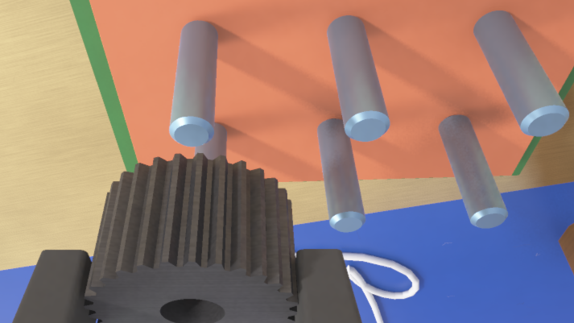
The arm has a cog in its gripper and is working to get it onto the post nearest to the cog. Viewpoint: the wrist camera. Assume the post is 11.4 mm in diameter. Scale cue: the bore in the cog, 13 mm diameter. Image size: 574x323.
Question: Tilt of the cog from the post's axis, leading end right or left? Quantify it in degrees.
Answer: 1° right
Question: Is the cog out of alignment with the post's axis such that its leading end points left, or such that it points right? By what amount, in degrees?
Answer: 1° right
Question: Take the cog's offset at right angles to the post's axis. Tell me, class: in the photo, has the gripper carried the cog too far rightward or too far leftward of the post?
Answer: It has carried it too far rightward.
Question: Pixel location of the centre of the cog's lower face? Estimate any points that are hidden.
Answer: (199, 211)
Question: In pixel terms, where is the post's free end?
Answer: (191, 135)
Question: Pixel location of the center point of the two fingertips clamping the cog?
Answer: (194, 270)
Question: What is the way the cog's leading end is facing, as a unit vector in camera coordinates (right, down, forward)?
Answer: [0.00, -0.74, 0.67]
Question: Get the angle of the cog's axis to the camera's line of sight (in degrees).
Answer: 57
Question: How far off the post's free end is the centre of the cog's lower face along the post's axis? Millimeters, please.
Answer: 20.9 mm
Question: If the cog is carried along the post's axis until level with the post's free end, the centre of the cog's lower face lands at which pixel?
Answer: (203, 142)
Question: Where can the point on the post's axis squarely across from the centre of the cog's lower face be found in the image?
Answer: (185, 204)
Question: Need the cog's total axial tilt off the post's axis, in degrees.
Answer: 1
